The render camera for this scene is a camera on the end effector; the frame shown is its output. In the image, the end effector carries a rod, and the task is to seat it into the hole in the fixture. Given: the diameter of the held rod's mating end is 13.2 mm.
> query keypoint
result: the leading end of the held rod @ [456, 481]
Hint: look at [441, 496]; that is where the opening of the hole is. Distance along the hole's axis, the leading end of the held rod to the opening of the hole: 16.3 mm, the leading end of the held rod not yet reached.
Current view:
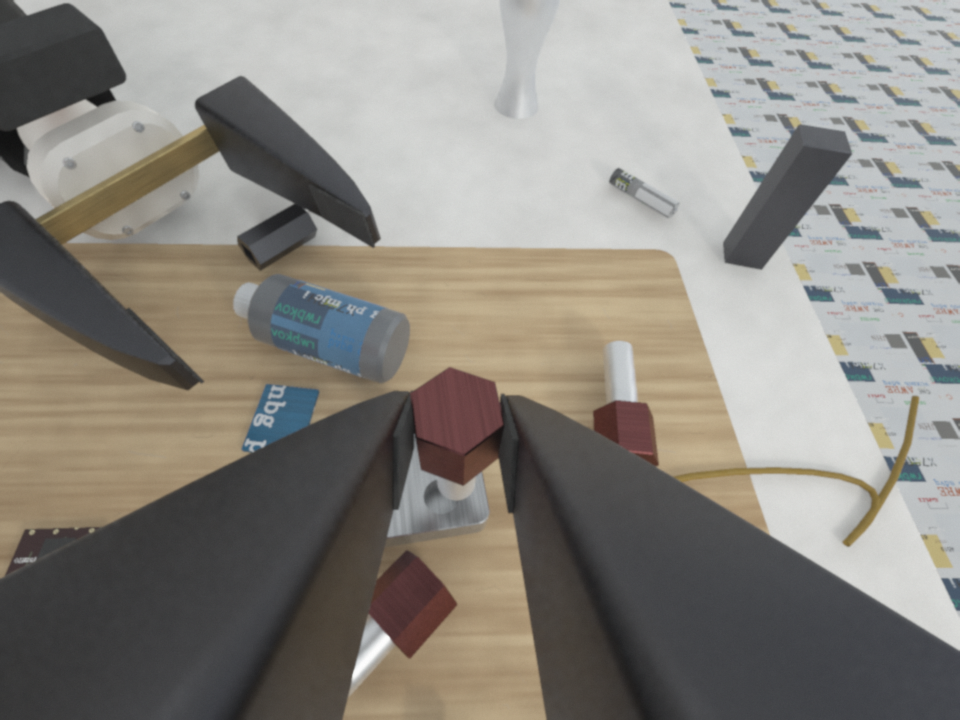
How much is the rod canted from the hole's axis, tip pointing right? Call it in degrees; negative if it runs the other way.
1
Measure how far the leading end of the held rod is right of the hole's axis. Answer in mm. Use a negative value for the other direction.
5.4
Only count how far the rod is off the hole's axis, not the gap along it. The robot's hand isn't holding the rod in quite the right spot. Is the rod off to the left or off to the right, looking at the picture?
It's off to the right.
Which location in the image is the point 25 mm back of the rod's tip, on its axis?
[456, 454]
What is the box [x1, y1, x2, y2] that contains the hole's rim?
[423, 478, 459, 513]
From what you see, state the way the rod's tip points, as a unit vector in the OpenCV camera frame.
[-0.03, 0.53, 0.85]
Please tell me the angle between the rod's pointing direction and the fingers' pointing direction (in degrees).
45
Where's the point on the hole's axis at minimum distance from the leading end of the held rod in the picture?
[440, 481]
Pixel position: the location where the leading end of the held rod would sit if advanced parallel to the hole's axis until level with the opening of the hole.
[455, 495]
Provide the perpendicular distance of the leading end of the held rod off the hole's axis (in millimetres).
5.4
